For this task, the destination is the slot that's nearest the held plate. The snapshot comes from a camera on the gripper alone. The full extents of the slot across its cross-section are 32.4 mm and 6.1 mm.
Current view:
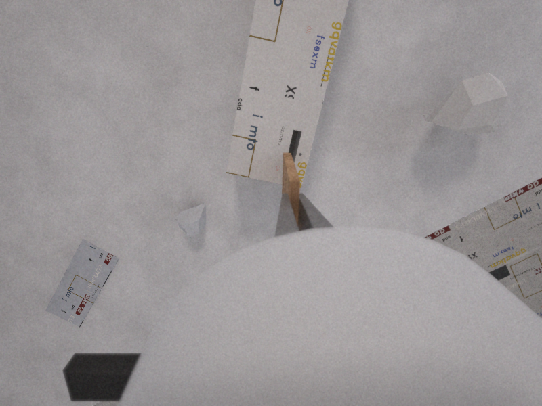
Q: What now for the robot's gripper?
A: Roll the held plate 11° clockwise, as seen from its back end. Move the held plate 4.4 mm right and 15.2 mm up in the image. Then push it straight in.
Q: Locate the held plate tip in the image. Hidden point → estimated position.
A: [286, 174]
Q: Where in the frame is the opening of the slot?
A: [292, 152]
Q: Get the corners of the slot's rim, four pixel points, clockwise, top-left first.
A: [293, 129], [301, 131], [291, 174], [283, 173]
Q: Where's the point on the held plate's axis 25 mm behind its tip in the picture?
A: [288, 184]
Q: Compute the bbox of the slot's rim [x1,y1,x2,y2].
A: [283, 129, 301, 174]
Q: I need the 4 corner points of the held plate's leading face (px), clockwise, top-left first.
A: [283, 152], [290, 152], [289, 194], [281, 194]
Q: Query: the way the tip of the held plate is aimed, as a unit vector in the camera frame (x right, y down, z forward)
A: [-0.01, -0.35, 0.94]
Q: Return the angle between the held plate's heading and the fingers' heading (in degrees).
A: 0
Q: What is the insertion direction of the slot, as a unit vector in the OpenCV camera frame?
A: [0.01, -0.33, 0.95]
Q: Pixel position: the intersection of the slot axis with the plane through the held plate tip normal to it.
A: [292, 153]
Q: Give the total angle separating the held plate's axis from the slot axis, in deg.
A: 2
